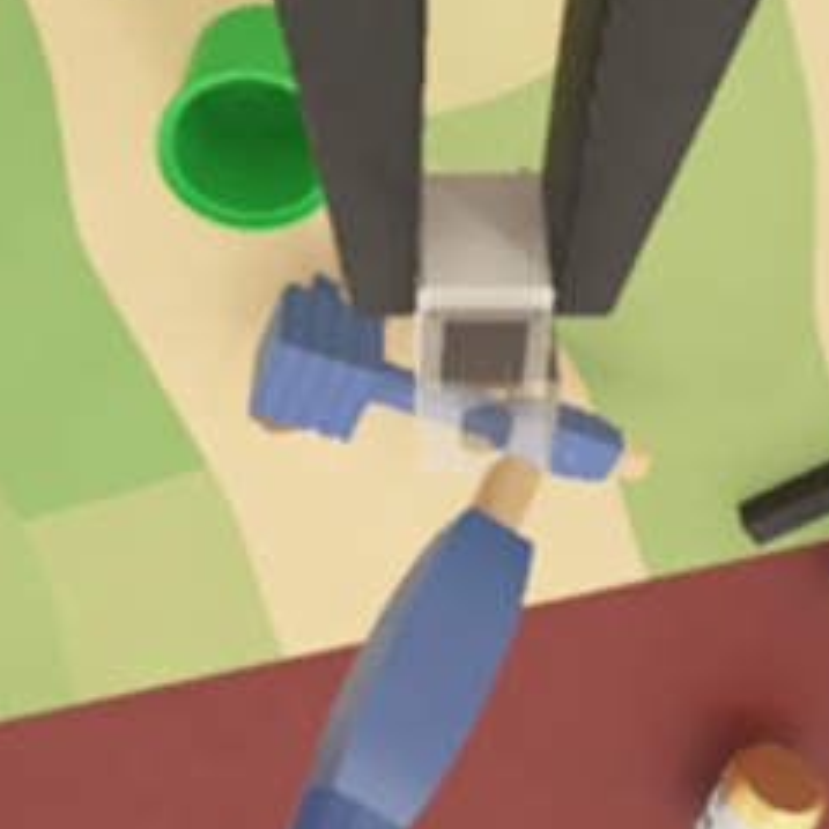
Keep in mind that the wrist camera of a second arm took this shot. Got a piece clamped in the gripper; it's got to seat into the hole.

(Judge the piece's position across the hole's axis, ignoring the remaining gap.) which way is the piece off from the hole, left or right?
right

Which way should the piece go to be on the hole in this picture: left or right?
left

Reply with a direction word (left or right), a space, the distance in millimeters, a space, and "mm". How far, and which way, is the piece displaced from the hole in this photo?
right 2.1 mm

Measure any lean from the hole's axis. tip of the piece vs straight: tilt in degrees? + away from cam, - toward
-3°

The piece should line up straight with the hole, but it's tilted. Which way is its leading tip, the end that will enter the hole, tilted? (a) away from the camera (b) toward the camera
b

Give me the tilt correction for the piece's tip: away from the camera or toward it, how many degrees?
Away from the camera, 3°

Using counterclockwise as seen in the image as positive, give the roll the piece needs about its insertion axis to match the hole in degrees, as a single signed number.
20

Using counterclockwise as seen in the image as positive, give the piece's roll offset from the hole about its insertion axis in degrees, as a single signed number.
-20

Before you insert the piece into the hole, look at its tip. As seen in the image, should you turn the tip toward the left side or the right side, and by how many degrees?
The left side, 26 degrees

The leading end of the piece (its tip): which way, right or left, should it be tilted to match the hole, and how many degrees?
Left, 26°

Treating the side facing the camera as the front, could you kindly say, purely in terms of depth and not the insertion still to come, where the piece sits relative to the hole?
Behind it

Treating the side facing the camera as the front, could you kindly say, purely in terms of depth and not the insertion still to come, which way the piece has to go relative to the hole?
Toward the front

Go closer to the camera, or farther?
Closer.
